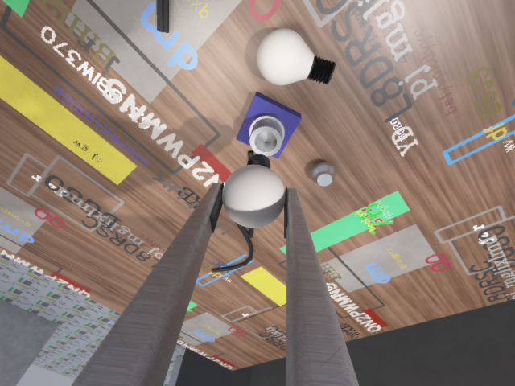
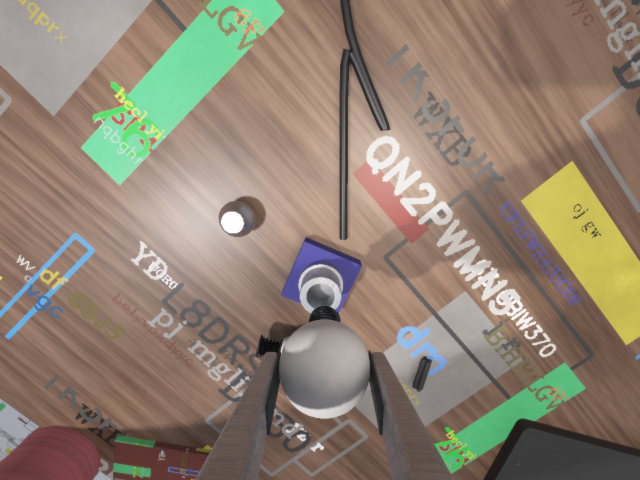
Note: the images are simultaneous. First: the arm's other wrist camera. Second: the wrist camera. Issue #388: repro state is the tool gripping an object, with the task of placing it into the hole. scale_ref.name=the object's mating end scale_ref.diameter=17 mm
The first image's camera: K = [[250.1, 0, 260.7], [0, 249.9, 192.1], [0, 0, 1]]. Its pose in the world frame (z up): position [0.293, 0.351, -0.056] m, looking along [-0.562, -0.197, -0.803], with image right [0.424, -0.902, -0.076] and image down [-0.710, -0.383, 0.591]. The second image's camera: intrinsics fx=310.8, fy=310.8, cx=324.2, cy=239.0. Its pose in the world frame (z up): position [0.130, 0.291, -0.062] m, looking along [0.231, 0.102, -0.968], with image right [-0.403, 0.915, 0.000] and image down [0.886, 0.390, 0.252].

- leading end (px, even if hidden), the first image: (259, 163)
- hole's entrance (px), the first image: (265, 142)
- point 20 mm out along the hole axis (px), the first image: (264, 153)
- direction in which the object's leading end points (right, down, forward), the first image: [0.08, -0.59, 0.80]
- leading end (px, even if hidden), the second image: (324, 319)
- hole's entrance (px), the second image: (320, 296)
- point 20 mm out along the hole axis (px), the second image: (320, 311)
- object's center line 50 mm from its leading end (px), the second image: (324, 385)
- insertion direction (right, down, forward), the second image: [0.00, -0.25, 0.97]
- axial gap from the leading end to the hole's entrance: 32 mm
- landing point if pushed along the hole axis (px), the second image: (324, 293)
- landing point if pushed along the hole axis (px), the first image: (262, 144)
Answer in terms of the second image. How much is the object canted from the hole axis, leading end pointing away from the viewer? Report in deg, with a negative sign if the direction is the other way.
0.0
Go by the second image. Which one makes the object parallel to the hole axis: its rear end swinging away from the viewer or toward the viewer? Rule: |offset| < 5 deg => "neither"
neither
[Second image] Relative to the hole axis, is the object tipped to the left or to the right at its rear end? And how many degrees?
0.0 deg
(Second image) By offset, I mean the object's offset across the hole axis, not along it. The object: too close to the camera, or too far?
Too close
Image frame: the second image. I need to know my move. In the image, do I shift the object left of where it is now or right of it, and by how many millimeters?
Left of it, 3 mm
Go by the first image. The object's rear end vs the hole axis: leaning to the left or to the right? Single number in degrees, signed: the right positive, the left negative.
0.0
